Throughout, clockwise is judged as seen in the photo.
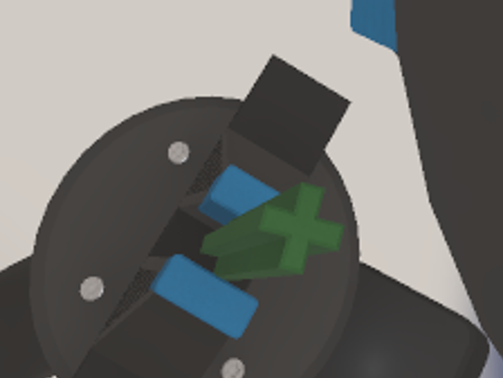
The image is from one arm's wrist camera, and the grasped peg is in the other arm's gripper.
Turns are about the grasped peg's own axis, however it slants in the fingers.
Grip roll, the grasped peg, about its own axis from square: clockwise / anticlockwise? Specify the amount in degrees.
anticlockwise, 15°
